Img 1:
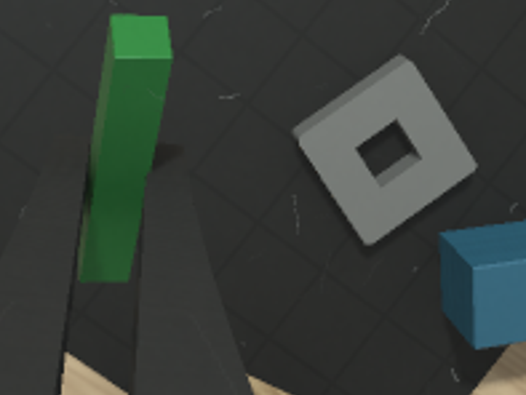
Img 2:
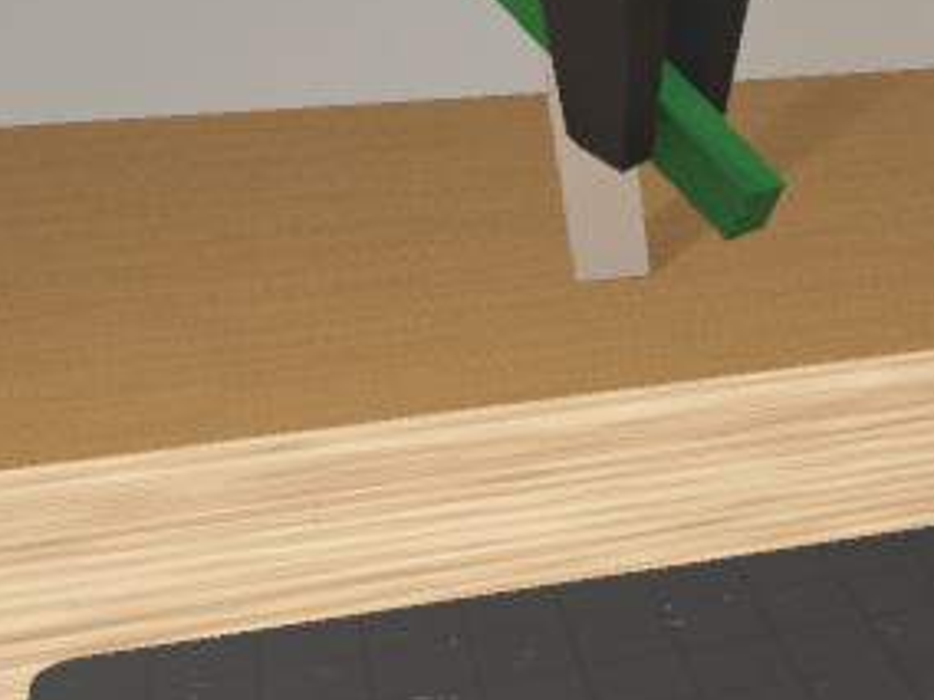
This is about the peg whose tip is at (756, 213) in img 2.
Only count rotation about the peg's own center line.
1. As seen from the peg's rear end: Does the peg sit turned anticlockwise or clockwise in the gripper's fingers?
anticlockwise

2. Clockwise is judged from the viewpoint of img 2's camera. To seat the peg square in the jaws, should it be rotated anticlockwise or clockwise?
anticlockwise

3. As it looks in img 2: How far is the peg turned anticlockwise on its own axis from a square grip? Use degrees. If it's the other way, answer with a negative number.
-9

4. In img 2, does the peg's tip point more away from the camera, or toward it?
toward
